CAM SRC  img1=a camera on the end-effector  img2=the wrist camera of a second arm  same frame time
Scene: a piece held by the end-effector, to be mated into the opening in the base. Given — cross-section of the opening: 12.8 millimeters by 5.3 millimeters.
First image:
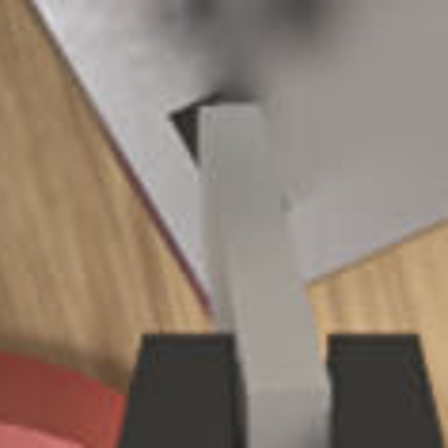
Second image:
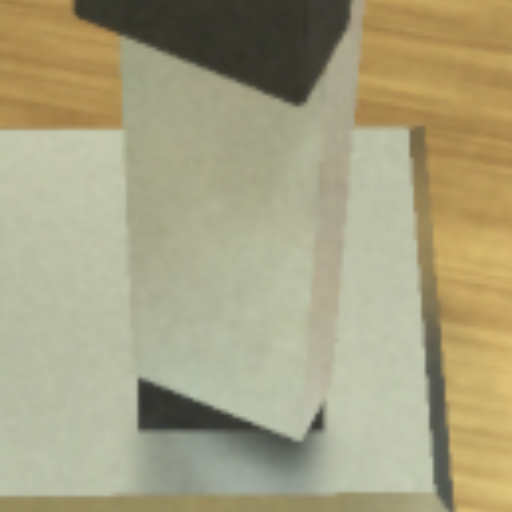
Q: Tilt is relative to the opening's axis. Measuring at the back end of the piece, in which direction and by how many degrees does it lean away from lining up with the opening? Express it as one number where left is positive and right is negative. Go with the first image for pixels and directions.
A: -3°

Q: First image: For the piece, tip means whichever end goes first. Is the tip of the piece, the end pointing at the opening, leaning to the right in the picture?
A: No

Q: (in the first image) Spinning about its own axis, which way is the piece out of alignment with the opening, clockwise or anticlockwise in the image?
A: It's out clockwise.

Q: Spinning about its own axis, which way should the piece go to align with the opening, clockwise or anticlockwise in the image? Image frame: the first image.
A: It should go anticlockwise.

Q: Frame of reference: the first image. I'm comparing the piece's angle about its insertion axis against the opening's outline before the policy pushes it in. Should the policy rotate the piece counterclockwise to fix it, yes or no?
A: Yes.

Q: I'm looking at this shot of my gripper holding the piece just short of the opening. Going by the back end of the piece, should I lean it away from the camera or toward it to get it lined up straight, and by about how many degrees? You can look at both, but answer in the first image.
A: Away from the camera, 2°
